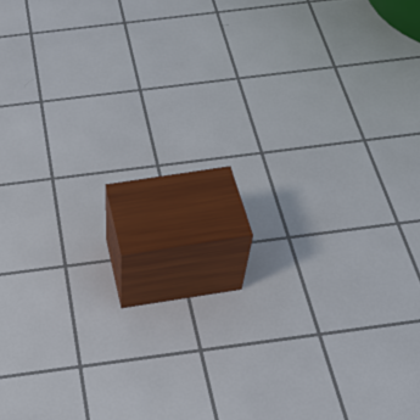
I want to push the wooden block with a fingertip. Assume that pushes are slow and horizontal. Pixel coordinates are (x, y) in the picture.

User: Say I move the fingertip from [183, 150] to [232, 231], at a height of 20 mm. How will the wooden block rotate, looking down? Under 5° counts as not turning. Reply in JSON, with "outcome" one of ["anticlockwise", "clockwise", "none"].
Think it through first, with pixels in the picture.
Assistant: In the picture, it goes mostly down.
The center of mass is at [175, 238]. Projected to the push's height, it's at [175, 228].
The push's line passes right of the center of mass.
Pushing down, right of the center of mass, turns it clockwise.
Answer: {"outcome": "clockwise"}
